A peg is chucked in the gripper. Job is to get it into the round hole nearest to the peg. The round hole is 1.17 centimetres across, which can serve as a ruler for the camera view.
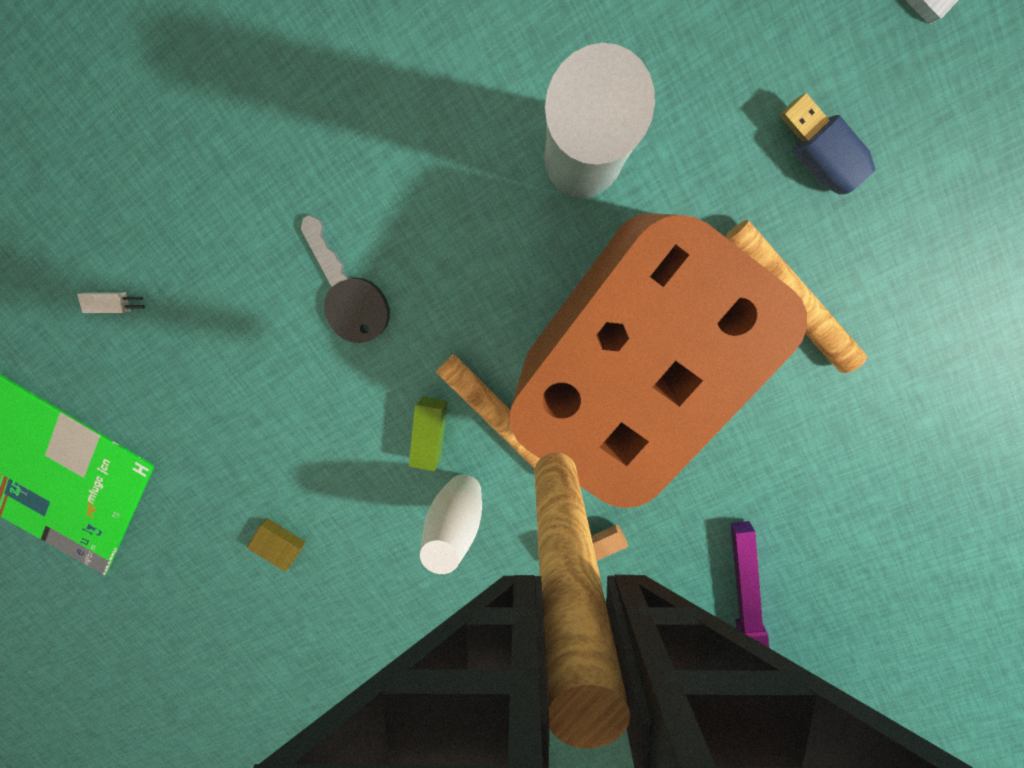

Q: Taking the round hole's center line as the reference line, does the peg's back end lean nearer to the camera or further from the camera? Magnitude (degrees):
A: Nearer, 2°
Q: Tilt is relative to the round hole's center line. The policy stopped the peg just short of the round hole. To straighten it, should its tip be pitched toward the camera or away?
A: Its tip should be pitched toward the camera.
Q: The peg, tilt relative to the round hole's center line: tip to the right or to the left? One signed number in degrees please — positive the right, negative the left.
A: -5
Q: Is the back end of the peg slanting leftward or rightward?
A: It slants rightward.
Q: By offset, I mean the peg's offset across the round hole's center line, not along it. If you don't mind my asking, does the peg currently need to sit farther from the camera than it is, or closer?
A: closer
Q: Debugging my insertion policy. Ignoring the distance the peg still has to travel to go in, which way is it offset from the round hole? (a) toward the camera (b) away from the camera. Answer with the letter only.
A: b
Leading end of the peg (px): [555, 471]
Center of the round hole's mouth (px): [561, 400]
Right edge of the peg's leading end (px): [576, 471]
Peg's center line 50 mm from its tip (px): [574, 615]
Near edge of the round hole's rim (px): [562, 382]
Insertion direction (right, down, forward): [0.10, -0.32, 0.94]
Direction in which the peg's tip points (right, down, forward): [0.02, -0.30, 0.96]
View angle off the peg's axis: 27°
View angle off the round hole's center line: 21°
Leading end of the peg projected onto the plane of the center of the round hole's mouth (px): [557, 424]
